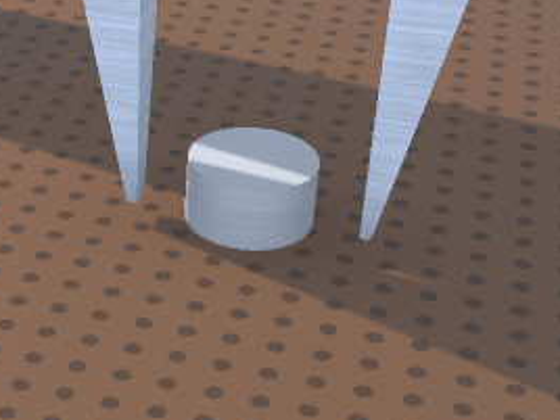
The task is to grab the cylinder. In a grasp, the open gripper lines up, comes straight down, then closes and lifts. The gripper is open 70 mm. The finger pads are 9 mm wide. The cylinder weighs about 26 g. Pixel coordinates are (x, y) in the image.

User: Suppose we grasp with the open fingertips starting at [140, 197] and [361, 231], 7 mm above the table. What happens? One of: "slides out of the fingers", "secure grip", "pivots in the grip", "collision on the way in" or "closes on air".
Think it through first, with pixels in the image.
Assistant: Way in: clear.
The fingers overlap it by 15 mm from their tips.
Width at the pads: 39 mm
Once gripped, the pads press on it about 15° from head-on.
Weight: about 26 g
Center of mass: [250, 187], 11 mm horizontally from the middle of where it's gripped
The pads can hold that.
Answer: secure grip
